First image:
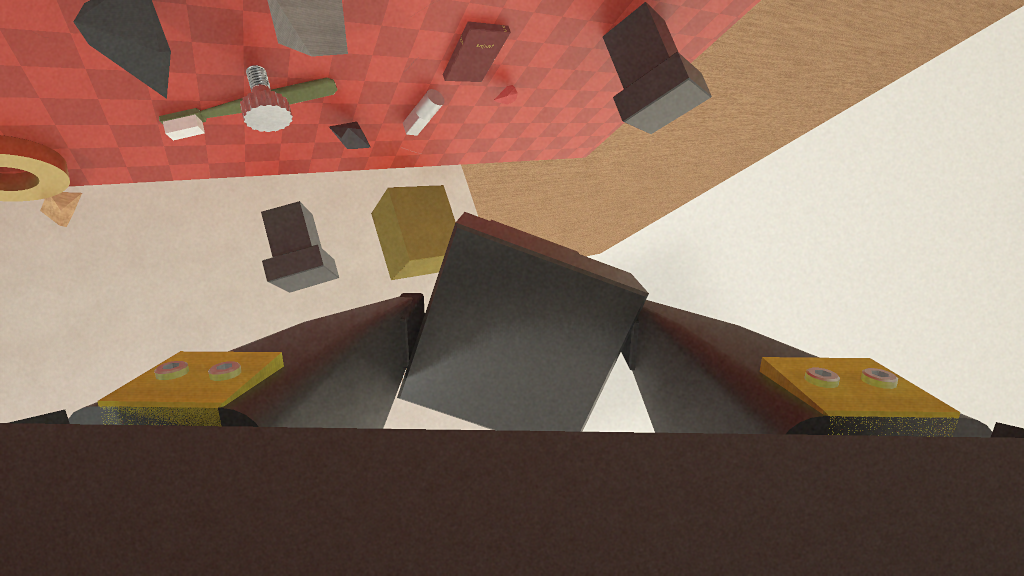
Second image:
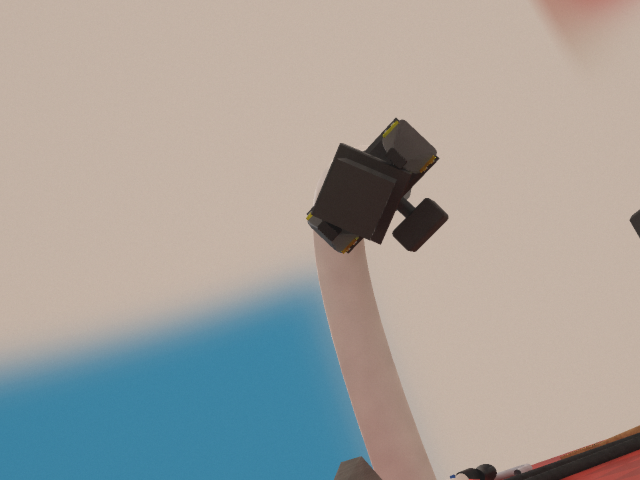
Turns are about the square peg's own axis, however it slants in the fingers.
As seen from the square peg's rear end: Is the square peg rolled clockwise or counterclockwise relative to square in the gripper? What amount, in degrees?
20.2° clockwise
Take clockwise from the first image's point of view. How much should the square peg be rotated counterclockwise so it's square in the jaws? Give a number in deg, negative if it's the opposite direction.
20.2
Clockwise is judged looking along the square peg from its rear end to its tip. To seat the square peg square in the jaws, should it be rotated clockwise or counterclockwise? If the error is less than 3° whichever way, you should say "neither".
counterclockwise
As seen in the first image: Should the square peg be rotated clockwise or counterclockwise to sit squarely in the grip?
counterclockwise
